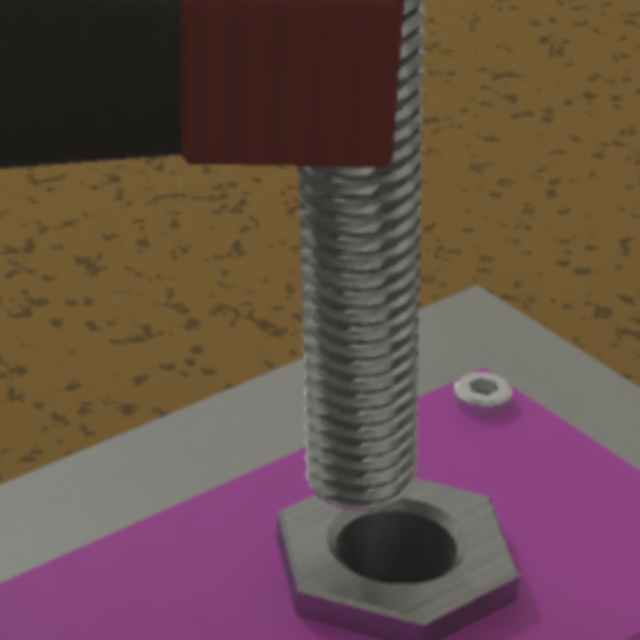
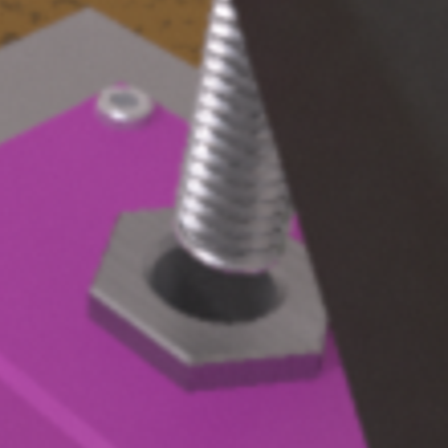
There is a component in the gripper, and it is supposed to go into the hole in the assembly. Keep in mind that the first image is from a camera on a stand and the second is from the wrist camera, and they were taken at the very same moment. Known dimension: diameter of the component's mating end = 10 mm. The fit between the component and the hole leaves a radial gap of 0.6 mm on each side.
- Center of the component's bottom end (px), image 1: (361, 477)
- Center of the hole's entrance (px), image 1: (397, 540)
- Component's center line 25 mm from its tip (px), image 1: (360, 243)
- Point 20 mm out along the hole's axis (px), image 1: (413, 354)
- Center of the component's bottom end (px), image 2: (228, 235)
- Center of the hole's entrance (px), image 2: (214, 275)
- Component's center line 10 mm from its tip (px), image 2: (246, 141)
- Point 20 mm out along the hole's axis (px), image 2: (228, 80)
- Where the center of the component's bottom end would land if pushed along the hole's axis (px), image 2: (223, 303)
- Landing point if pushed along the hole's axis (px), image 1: (356, 539)

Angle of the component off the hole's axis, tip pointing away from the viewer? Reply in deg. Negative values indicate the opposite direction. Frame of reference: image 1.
5

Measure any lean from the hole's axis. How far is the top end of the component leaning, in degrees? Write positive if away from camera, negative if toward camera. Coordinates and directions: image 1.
-5°

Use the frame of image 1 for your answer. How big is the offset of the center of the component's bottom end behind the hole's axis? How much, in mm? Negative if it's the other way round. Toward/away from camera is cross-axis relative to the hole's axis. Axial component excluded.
-0.4

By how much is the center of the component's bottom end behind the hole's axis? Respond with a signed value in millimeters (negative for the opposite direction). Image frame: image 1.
-0.4

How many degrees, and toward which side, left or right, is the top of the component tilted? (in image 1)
3 degrees, left
